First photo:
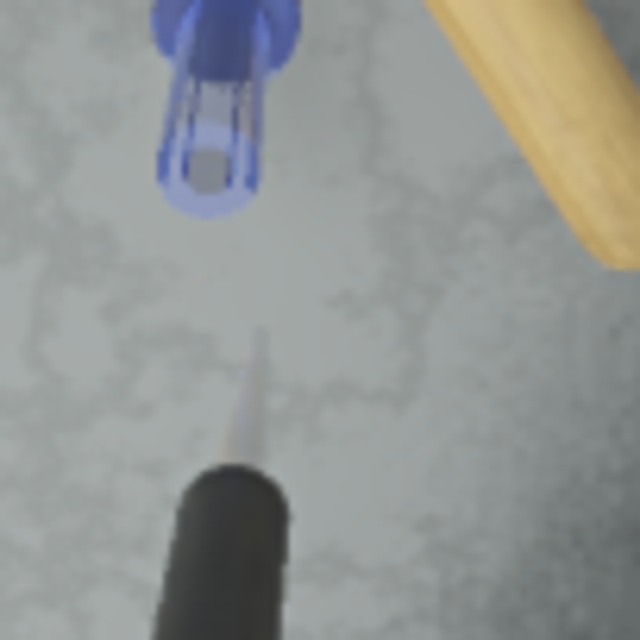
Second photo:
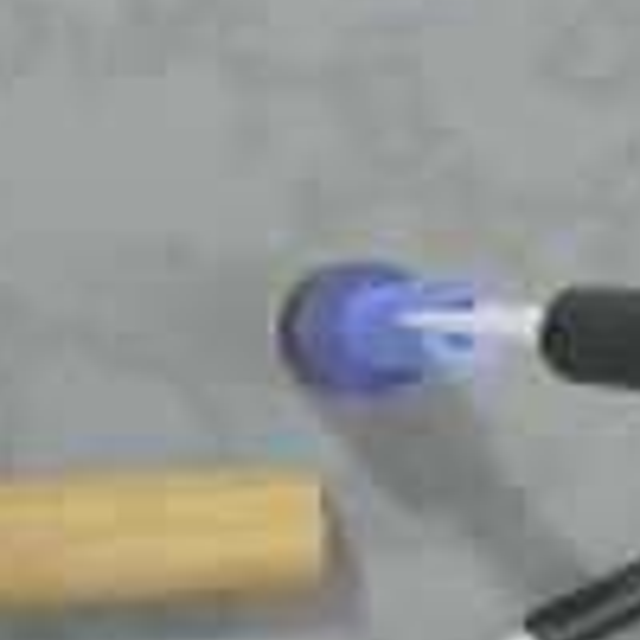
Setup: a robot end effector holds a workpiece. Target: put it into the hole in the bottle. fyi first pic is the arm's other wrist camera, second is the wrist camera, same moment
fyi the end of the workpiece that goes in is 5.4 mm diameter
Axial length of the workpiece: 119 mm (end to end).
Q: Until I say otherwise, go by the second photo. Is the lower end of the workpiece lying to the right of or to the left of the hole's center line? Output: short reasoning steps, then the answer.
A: Leading end at (404, 318), hole at (462, 322)
Gap along the axis ≈ 18.1 mm
Pushed straight in, it lands at (368, 321)
Its miss has a component of 94.1 px left
Scale that way ≈ 7.8 px/mm
Offset = 94.1 / 7.8 = 12.1 mm
=> left
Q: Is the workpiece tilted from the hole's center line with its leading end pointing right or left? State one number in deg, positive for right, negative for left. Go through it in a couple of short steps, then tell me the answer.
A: Leading end at (404, 318)
50 mm back along its center line: (605, 336)
If it were straight, that would be at (539, 309)
The difference has a component of 68.2 px right
At about 10.26 px/mm, that's 68.2 / 10.26 = 6.6 mm
Its tail end leans asin(6.6 / 50) = 8° that way, so its leading end points left
=> -8
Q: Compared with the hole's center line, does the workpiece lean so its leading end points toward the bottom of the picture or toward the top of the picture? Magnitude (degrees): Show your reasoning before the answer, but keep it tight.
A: Leading end at (404, 318)
50 mm back along its center line: (605, 336)
If it were straight, that would be at (539, 309)
The difference has a component of 27.0 px toward the bottom of the picture
At about 10.87 px/mm, that's 27.0 / 10.87 = 2.5 mm
Its tail end leans asin(2.5 / 50) = 3° that way, so its leading end points toward the top of the picture
=> 3° up
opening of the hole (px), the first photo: (207, 170)
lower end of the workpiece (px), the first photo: (260, 331)
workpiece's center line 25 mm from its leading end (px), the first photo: (247, 423)
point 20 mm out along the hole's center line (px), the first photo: (198, 249)
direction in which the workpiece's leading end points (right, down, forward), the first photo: [0.00, -0.17, 0.99]
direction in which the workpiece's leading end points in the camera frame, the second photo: [-0.56, -0.05, 0.82]
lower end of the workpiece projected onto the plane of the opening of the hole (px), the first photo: (264, 256)
